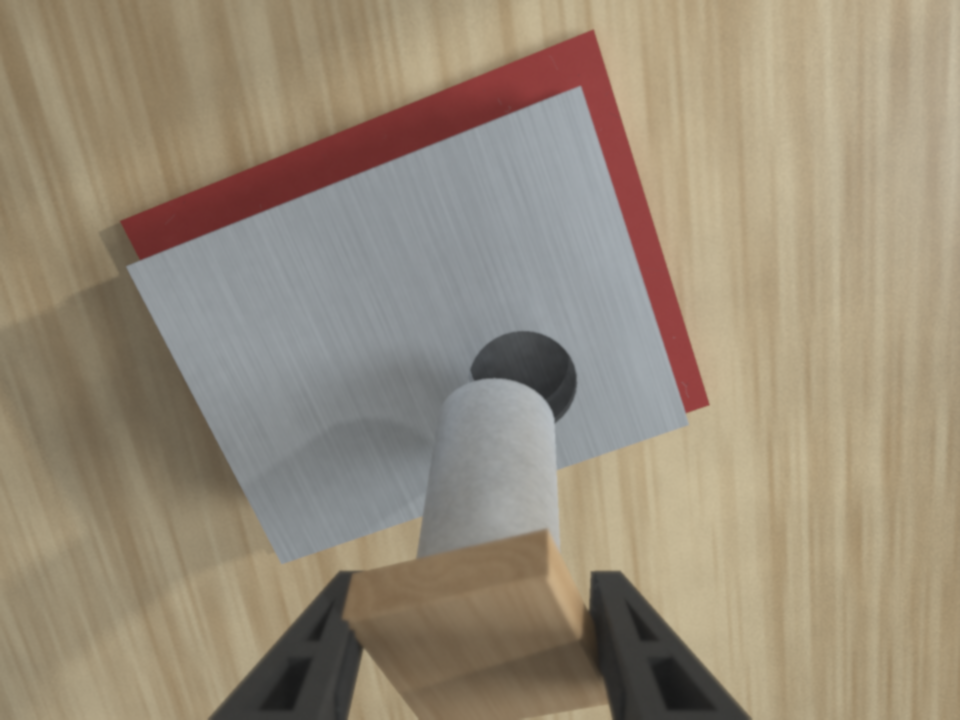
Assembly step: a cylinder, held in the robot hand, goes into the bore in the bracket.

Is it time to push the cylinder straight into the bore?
No. Tilt the cylinder's rear end 4.8° right and 16.9° towards the camera, pivoting on its tip. Move the cylinder 7.1 mm right and 2.9 mm towards the camera. Then slide it straight in.

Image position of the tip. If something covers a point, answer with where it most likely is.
(495, 420)

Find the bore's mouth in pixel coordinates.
(522, 383)

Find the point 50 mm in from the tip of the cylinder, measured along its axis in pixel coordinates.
(486, 604)

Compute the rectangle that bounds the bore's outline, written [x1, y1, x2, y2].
[468, 330, 577, 434]

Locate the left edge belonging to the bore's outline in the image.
(468, 389)

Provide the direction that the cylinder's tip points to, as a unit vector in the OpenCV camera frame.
[0.05, -0.57, 0.82]

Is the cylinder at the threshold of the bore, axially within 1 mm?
No

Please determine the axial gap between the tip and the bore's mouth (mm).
15.0 mm

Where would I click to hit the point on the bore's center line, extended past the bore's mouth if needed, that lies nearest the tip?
(526, 405)

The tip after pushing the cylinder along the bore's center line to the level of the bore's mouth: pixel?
(494, 397)

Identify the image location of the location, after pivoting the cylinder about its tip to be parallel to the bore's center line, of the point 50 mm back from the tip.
(502, 534)
